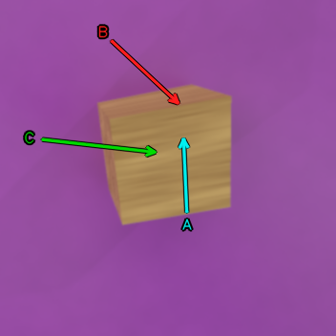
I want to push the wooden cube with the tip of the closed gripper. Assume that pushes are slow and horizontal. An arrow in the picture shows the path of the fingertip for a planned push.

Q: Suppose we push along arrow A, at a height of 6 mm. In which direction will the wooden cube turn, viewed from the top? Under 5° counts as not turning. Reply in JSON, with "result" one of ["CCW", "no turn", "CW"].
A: {"result": "CCW"}
